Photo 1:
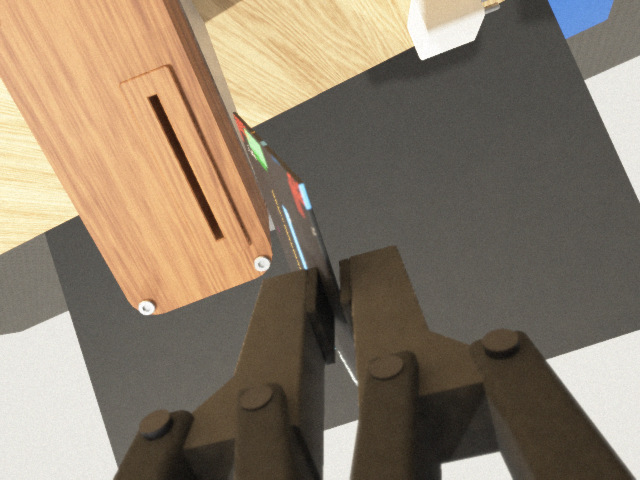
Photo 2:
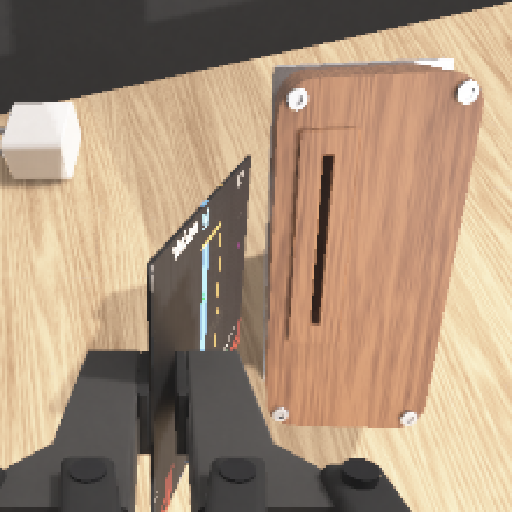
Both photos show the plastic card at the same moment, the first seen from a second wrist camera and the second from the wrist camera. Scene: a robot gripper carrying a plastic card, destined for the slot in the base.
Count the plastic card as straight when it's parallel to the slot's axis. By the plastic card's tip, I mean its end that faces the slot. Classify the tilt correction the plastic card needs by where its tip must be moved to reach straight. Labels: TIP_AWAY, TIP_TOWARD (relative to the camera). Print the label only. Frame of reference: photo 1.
TIP_TOWARD

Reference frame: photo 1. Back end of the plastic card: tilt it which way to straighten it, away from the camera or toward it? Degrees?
Away from the camera, 5°

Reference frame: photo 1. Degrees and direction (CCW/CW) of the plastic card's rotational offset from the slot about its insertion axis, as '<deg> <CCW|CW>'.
3 CW

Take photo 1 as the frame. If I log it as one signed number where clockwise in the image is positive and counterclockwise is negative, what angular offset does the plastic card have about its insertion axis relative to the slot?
3°

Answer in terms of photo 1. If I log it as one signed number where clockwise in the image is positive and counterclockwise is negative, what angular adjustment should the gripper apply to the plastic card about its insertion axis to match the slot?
-3°

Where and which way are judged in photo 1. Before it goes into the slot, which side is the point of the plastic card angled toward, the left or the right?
It's angled toward the left.

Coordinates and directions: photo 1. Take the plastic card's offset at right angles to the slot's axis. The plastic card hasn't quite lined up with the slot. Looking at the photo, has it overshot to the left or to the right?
It has overshot to the right.

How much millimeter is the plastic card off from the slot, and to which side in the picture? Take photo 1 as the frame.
25 mm to the right

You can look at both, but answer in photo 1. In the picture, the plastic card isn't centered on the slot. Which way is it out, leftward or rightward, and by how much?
Rightward, 25 mm

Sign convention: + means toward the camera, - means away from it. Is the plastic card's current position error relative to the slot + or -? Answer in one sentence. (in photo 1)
The error is +.

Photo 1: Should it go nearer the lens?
No
